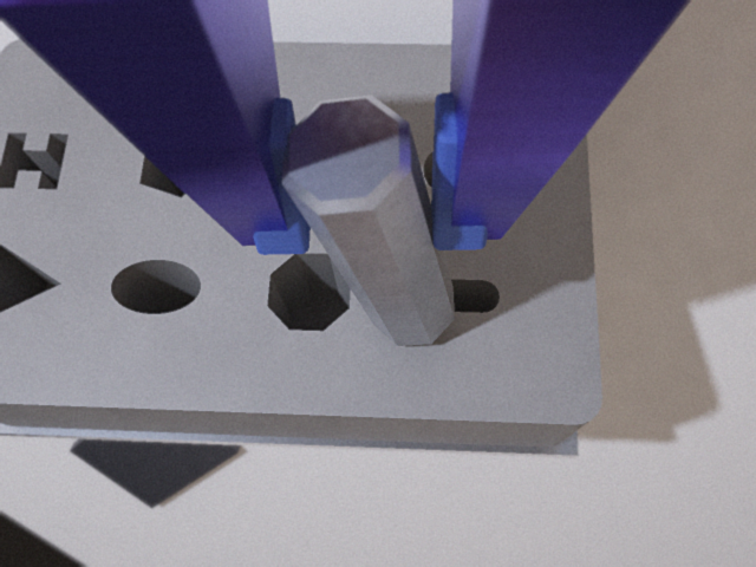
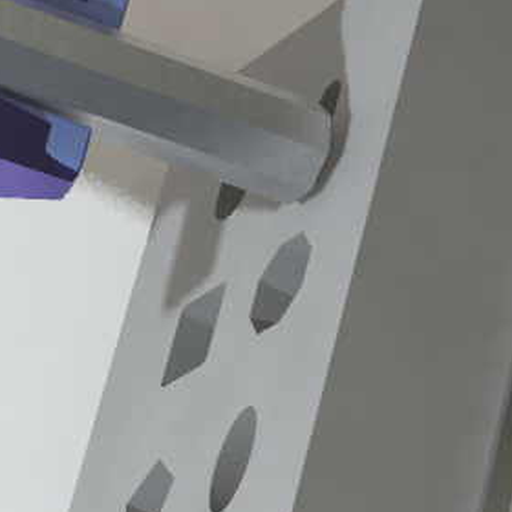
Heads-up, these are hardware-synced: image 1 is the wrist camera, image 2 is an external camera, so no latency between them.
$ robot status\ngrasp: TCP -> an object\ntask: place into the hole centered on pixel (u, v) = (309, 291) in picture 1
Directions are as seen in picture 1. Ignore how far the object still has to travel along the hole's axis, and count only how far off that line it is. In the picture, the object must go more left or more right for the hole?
More left
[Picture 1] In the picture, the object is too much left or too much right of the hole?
Too much right
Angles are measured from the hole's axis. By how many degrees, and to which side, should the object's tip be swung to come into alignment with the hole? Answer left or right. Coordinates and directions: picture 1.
8 degrees, left
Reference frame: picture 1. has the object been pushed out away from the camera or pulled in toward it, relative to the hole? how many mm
pulled in toward the camera, 7.2 mm
